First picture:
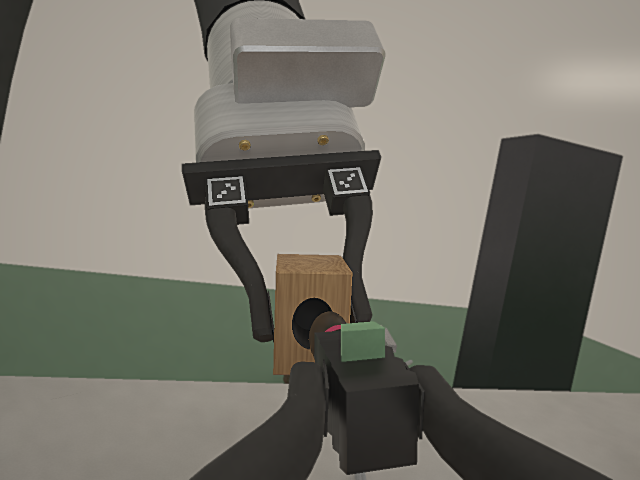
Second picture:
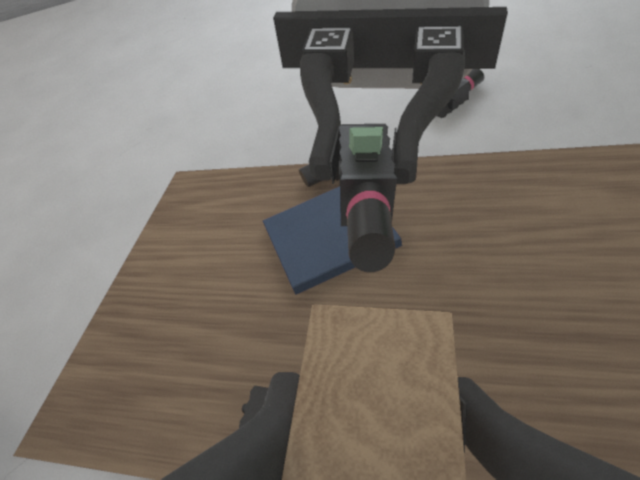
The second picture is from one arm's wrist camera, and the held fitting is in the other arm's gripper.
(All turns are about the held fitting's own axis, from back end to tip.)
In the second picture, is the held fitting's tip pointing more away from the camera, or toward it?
toward
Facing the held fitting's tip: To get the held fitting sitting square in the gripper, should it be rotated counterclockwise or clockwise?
counterclockwise
